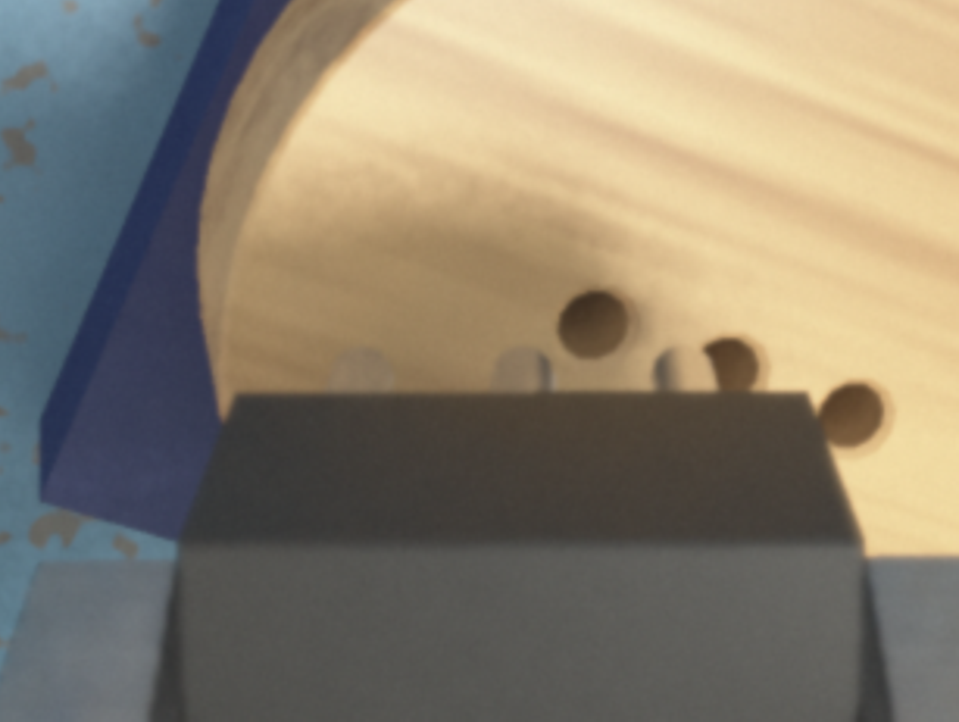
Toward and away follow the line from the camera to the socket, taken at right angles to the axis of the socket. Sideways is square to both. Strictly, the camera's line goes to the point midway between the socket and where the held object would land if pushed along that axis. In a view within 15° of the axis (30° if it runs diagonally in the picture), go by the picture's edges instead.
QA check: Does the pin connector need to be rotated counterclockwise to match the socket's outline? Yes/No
No
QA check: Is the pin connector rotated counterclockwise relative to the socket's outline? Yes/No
Yes
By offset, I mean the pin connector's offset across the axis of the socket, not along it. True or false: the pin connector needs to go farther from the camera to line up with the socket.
True
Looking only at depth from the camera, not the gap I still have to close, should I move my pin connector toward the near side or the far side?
Toward the far side.
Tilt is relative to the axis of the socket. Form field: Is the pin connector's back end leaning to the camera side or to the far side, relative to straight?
The back end leans 10° to the camera side.
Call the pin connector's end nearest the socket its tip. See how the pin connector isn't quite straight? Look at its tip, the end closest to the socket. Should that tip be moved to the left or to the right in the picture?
Left
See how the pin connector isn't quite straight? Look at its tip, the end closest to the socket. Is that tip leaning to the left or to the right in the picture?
Right
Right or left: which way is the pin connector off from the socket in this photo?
It's off to the left.
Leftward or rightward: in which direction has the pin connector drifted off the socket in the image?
Leftward
